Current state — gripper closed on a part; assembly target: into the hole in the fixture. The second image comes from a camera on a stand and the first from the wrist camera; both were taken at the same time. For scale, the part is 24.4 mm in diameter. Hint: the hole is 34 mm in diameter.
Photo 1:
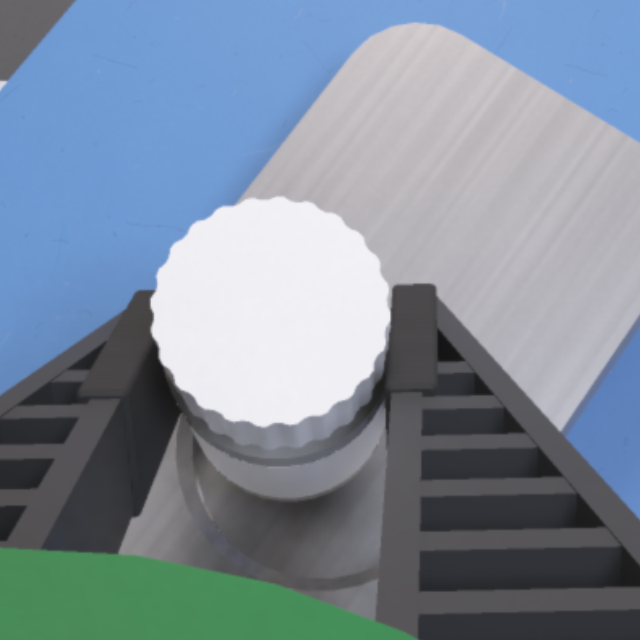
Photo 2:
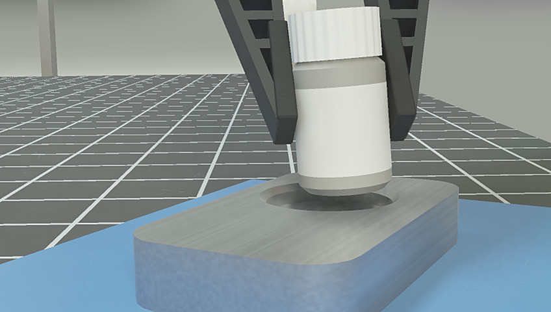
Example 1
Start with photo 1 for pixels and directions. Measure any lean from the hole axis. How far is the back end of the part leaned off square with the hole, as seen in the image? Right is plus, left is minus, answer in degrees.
3.9°
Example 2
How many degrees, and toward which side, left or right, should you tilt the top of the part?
3.9 degrees, left
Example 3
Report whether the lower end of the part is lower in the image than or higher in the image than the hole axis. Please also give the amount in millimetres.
4.0 mm higher
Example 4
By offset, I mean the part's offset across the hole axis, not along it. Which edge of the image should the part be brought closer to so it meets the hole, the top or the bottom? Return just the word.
bottom
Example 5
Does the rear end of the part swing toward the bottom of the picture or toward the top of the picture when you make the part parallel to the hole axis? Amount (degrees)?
2.0° up
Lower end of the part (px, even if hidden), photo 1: (291,408)
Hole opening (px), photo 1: (322,443)
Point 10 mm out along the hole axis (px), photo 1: (314,425)
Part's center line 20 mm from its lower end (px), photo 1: (283,372)
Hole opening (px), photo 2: (329,194)
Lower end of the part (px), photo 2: (345,188)
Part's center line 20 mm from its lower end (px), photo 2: (340,112)
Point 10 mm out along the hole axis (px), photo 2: (328,158)
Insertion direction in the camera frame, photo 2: [0.01, 0.99, 0.15]
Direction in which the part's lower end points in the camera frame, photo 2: [0.08, 0.99, 0.13]
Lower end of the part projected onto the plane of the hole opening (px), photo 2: (345,197)
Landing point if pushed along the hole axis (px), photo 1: (293,413)
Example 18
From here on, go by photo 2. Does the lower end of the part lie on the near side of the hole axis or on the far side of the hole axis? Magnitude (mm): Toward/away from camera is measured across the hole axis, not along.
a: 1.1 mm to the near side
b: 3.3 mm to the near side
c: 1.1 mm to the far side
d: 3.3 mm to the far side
b
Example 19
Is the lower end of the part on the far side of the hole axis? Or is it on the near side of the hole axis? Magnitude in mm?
3.3 mm to the near side
